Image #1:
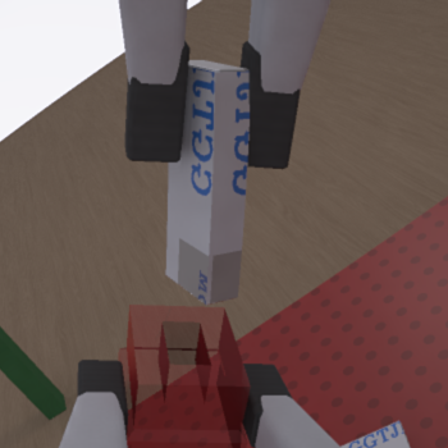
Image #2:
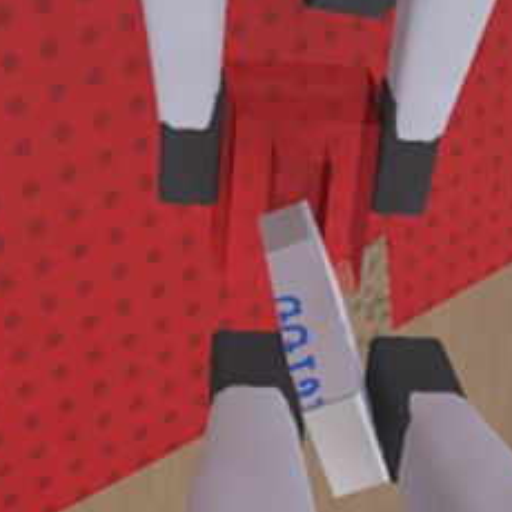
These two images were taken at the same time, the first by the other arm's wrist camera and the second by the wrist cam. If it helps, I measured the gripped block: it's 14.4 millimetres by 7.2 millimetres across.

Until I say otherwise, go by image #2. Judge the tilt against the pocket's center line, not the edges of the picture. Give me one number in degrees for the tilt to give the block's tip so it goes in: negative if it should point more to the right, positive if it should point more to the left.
-2°

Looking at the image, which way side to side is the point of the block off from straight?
Left

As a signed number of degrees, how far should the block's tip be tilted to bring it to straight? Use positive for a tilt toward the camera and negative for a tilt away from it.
-5°

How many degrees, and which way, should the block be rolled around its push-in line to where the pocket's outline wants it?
24° clockwise.

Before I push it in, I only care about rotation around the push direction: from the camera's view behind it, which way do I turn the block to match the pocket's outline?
Clockwise

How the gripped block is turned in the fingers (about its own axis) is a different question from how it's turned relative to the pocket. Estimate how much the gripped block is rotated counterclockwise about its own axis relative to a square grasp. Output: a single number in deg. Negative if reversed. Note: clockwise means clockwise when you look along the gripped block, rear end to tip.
24
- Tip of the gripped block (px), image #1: [200, 286]
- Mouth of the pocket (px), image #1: [185, 342]
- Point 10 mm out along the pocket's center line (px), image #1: [191, 299]
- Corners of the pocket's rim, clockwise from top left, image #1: [162, 321], [200, 322], [211, 365], [169, 364]
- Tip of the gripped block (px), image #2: [298, 249]
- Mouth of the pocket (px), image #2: [300, 209]
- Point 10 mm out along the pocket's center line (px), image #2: [307, 239]
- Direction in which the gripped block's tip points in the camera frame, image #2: [0.00, -0.57, 0.82]
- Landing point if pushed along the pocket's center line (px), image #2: [290, 209]
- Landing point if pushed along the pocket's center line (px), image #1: [193, 341]
